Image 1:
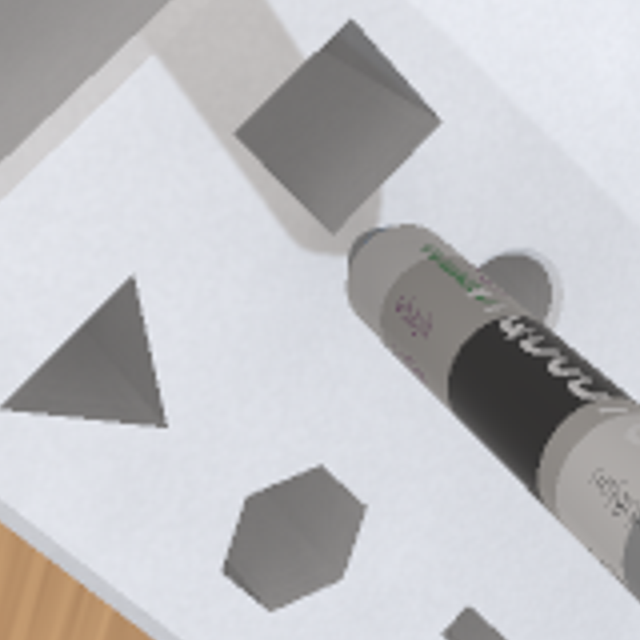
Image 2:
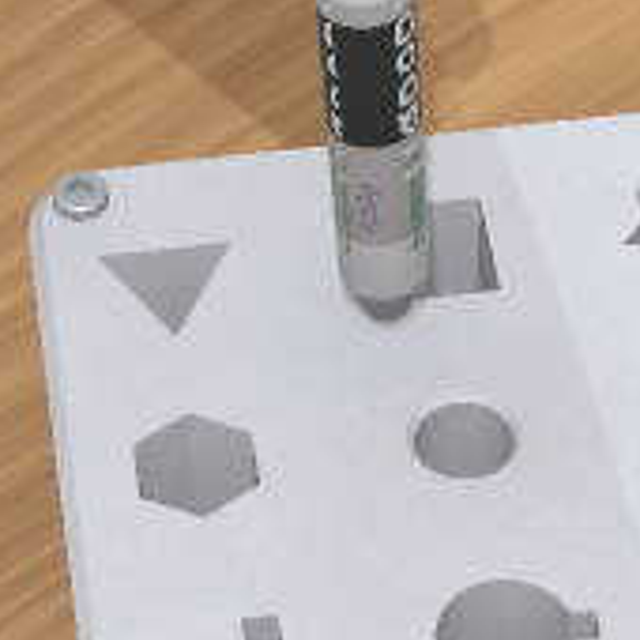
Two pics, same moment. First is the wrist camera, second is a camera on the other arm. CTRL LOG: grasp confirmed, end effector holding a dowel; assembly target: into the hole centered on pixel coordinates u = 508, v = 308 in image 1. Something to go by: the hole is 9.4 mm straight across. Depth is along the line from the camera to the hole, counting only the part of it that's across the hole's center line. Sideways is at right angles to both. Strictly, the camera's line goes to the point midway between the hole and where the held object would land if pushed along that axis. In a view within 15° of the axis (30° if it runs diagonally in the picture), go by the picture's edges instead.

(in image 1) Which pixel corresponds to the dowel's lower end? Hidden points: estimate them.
(374, 254)
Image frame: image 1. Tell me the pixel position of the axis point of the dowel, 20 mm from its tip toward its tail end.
(481, 352)
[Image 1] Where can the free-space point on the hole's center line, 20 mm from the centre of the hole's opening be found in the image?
(635, 400)
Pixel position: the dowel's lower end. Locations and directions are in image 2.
(387, 305)
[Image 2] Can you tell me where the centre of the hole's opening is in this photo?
(464, 434)
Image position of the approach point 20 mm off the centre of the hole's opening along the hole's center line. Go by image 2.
(468, 284)
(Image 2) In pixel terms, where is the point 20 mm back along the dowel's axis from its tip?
(375, 147)
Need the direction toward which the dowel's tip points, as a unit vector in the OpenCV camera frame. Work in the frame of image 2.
[0.06, 0.56, 0.83]
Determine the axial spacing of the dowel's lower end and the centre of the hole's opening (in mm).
2.3
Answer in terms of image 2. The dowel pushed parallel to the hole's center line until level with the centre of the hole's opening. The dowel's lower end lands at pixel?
(387, 322)
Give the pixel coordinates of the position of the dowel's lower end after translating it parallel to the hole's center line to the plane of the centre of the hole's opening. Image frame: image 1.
(361, 244)
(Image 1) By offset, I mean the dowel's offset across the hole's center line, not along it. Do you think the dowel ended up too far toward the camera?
Yes
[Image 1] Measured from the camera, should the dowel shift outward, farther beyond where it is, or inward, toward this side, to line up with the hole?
Outward
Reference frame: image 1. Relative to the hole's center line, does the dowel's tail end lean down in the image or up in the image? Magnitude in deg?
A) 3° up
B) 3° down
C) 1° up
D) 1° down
B
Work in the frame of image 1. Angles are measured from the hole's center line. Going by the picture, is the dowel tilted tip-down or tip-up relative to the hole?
tip-up
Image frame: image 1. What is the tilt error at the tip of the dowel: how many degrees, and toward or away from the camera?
2° away from the camera
